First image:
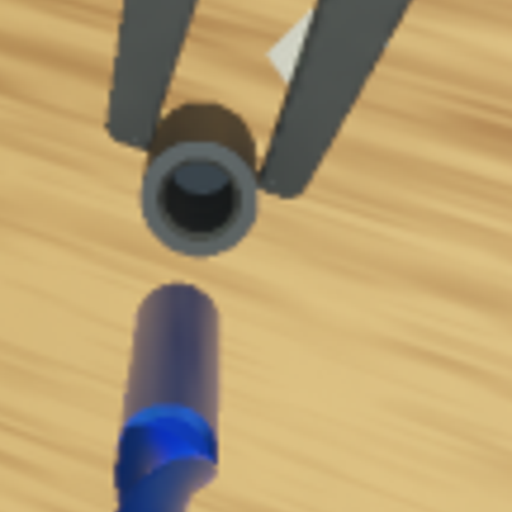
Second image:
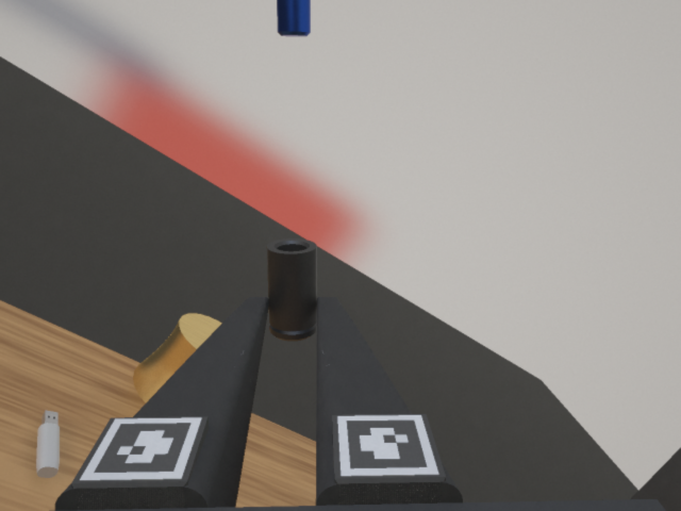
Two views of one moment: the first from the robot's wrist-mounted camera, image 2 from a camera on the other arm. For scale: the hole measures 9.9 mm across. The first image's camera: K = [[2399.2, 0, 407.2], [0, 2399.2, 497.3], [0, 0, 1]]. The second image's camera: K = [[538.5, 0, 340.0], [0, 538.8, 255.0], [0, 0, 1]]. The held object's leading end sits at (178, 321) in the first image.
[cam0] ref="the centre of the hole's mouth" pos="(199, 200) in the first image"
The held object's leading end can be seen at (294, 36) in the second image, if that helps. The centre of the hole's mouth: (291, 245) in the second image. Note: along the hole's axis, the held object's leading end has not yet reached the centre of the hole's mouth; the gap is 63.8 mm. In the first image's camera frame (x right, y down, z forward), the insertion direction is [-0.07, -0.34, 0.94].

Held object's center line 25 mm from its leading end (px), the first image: (172, 387)
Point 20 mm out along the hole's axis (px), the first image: (197, 234)
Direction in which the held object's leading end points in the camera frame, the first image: [-0.07, -0.34, 0.94]
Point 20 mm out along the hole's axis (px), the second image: (290, 185)
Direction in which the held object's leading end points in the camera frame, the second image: [-0.01, 0.95, 0.33]
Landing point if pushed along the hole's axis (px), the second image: (296, 245)
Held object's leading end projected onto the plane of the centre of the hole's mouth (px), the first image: (188, 196)
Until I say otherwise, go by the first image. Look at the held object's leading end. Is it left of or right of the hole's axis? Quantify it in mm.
1.6 mm left
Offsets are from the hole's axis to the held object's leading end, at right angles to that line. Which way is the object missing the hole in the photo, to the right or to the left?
It's missing it to the left.
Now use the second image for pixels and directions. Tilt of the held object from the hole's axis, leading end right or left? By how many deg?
0.0°
